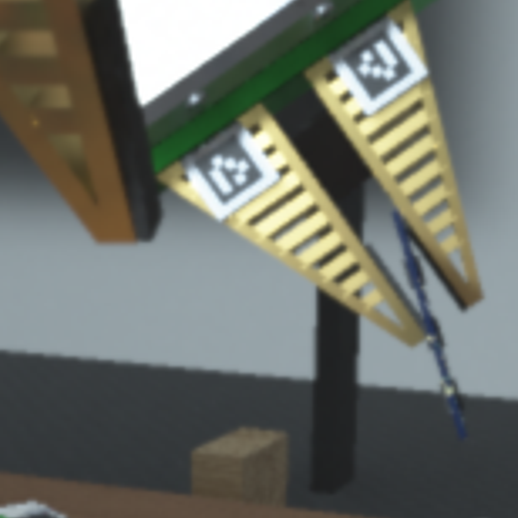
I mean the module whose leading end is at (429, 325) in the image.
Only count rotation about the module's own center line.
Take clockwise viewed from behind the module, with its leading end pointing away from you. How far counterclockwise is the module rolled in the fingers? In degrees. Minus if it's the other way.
18.3
